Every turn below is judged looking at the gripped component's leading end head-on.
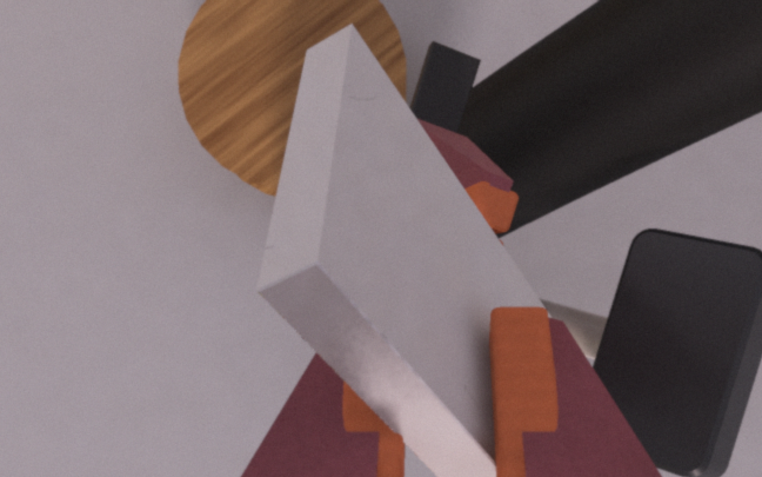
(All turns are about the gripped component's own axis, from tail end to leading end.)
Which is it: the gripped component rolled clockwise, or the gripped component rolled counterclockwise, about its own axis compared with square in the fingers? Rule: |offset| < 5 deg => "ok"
Clockwise
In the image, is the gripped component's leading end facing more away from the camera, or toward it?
Away
